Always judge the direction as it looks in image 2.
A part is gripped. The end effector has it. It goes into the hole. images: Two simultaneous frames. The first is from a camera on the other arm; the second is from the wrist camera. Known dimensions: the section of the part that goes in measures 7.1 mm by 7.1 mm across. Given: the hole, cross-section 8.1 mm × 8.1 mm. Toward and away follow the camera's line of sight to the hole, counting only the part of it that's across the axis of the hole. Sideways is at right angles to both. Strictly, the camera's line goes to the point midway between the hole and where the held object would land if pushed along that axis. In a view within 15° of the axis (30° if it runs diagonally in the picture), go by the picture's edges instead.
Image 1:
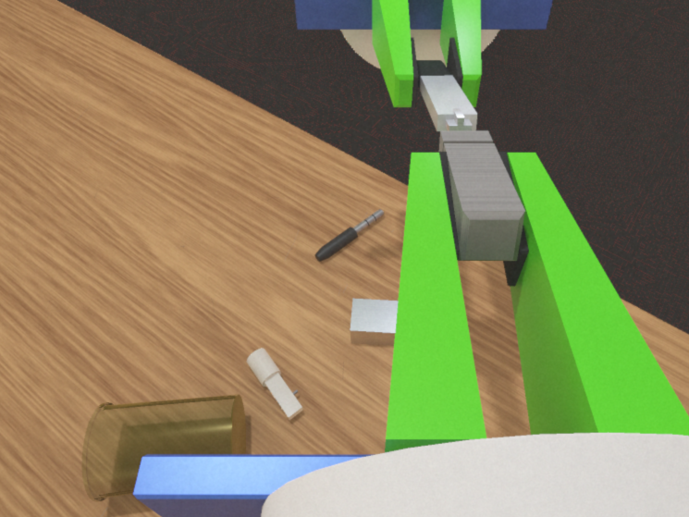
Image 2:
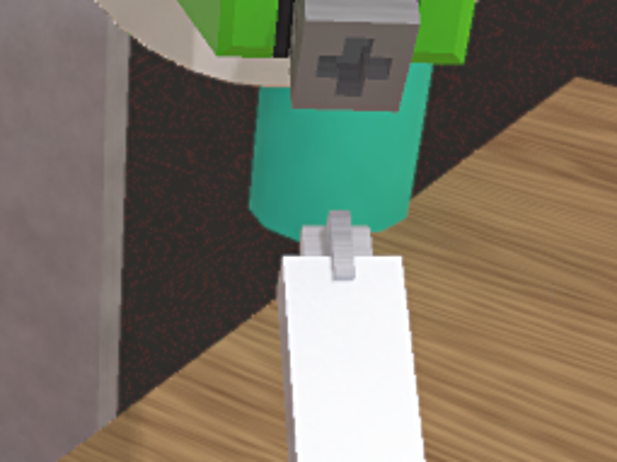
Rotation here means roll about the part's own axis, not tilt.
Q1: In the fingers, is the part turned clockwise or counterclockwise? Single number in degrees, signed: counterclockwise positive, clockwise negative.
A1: 0
